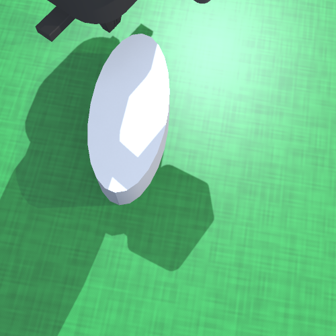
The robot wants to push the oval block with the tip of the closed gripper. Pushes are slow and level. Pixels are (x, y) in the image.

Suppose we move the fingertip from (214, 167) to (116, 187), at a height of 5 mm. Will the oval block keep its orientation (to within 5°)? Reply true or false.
false

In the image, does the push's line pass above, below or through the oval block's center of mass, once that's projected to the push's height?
Below it

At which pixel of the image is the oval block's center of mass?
(130, 117)

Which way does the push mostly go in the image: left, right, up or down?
left
